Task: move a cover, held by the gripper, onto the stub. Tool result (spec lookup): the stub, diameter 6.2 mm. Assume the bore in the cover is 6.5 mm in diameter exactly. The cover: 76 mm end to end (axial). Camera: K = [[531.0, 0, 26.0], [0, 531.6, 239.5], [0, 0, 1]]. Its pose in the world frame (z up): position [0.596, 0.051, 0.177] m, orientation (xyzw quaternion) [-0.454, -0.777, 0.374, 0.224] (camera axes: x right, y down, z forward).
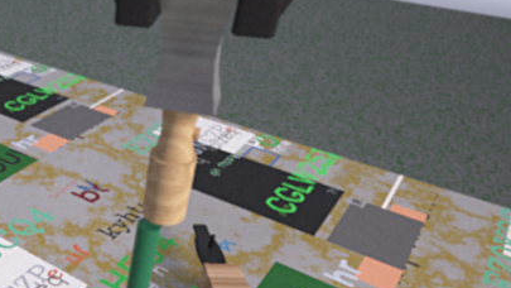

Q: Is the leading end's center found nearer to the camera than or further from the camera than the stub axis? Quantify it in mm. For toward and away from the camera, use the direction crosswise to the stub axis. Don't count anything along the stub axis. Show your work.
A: Leading end at (163, 213), stub at (149, 223)
Gap along the axis ≈ 3.1 mm
Pushed straight on, it lands at (161, 223)
Its miss has a component of 2.4 px further from the camera
Scale that way ≈ 2.25 px/mm
Offset = 2.4 / 2.25 = 1.1 mm
=> 1.1 mm further
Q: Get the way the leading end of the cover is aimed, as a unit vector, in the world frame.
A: [0.00, 0.03, -1.00]
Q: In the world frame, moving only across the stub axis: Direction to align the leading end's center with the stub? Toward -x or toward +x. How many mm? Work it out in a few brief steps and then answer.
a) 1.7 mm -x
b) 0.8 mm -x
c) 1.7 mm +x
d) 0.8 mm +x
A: Move to the right ≈ -2.8 mm, along [-0.21, 0.98, 0.00]
Move further from the camera ≈ -1.1 mm, along [-0.98, -0.21, 0.00]
x: -2.8 × -0.21 + -1.1 × -0.98 = 1.7 mm
=> c
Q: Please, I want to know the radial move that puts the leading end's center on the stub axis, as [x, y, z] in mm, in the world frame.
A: [1.7, -2.5, 0.0]
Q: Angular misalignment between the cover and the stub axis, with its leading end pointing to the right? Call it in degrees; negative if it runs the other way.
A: 2
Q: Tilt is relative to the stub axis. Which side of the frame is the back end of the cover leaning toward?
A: Left
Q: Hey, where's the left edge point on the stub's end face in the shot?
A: (137, 221)
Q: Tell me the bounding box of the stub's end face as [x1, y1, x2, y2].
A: [137, 216, 161, 231]
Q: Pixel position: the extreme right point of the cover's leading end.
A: (184, 217)
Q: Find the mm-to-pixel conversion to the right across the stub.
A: 4.0
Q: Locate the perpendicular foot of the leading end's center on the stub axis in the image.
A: (151, 214)
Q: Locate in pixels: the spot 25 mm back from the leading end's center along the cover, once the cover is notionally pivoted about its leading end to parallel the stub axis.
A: (181, 122)
